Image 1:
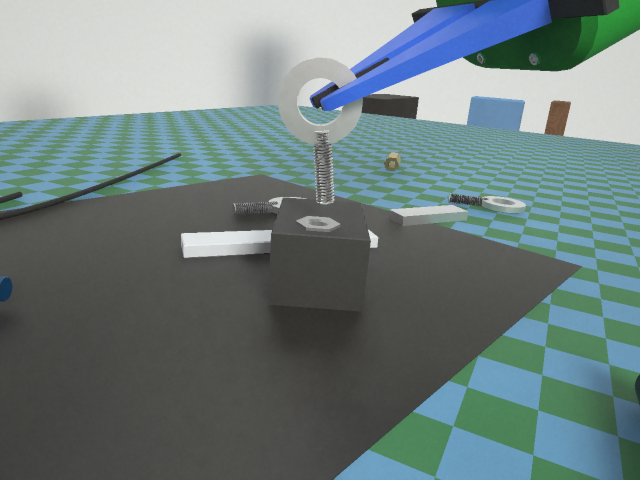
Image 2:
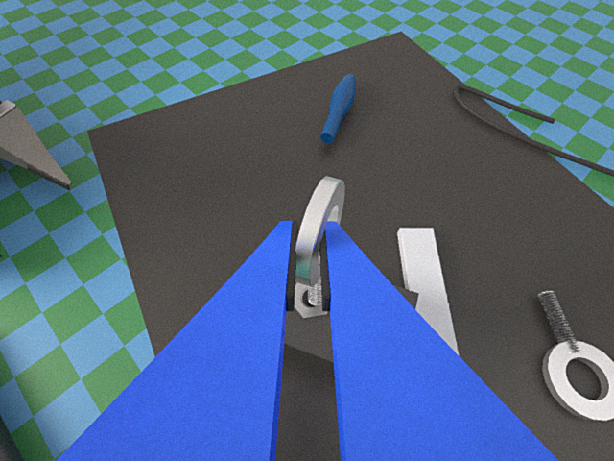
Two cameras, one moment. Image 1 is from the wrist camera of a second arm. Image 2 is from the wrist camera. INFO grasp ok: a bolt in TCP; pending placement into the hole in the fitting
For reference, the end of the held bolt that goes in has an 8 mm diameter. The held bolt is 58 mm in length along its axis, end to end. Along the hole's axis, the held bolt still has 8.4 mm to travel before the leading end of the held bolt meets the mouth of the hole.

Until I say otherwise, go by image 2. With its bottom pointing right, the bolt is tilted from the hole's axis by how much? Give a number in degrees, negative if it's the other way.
1
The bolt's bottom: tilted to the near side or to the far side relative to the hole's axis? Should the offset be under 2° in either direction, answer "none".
Near side
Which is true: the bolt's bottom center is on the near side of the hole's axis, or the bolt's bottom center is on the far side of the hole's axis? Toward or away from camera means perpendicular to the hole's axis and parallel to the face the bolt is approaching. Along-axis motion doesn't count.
Near side
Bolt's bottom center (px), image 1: (325, 201)
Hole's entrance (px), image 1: (318, 222)
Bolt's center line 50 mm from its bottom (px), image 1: (319, 79)
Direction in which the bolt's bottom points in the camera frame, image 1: [0.05, 0.93, 0.37]
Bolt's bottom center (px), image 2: (318, 297)
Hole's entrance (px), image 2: (311, 297)
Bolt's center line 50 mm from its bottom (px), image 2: (322, 213)
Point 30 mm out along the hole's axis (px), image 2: (313, 266)
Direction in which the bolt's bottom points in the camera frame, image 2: [-0.01, 0.62, 0.78]
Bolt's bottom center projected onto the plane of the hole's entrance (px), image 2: (317, 304)
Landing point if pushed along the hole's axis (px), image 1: (323, 220)
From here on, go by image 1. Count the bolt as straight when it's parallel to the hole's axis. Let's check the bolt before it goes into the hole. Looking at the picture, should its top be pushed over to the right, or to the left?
Right
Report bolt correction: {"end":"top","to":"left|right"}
{"end":"top","to":"right"}
